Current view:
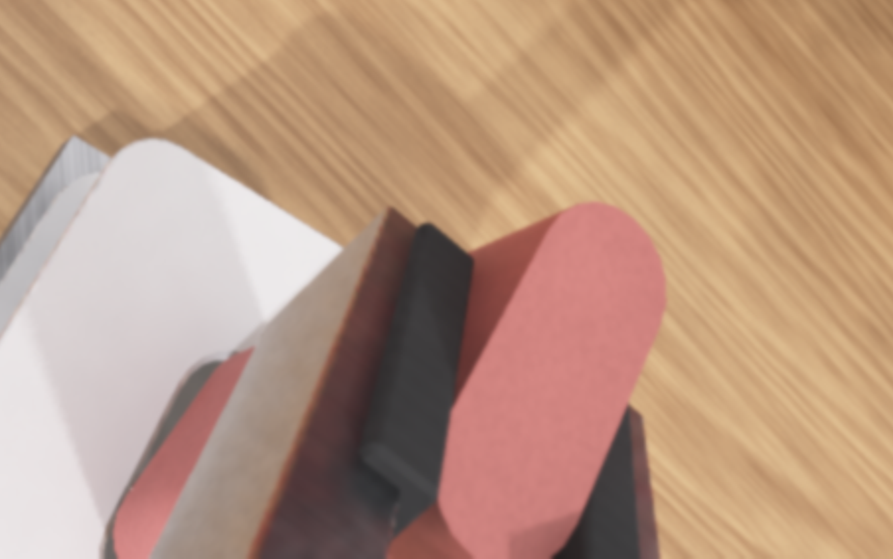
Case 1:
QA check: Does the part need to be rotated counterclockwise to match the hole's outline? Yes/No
Yes
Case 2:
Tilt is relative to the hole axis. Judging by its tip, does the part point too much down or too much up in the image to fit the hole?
down
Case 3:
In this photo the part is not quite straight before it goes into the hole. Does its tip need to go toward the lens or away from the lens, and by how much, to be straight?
Toward the lens, 5°
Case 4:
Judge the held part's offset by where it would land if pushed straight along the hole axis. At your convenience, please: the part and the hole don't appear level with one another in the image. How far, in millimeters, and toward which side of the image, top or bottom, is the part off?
Toward the top, 1.7 mm
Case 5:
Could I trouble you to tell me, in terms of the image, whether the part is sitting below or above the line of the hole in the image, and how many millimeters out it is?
Above, 1.7 mm
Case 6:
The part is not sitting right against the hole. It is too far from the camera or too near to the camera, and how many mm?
Too far from the camera, by 1.4 mm.
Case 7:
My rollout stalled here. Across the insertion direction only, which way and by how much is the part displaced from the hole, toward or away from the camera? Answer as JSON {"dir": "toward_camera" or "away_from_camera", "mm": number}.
{"dir": "away_from_camera", "mm": 1.4}
